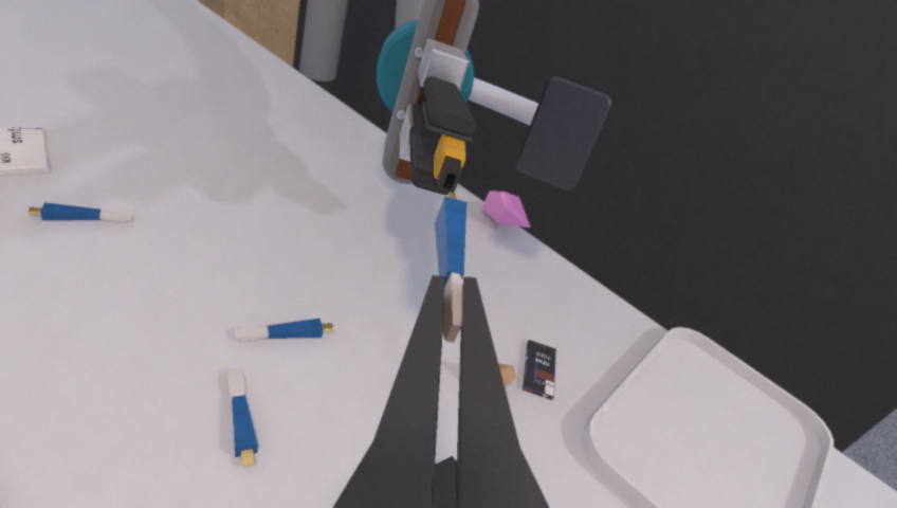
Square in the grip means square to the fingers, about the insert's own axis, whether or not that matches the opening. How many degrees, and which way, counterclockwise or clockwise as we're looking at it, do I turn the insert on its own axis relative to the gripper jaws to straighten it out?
16.9 degrees counterclockwise

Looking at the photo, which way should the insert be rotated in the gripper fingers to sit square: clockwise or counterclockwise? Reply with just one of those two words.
counterclockwise
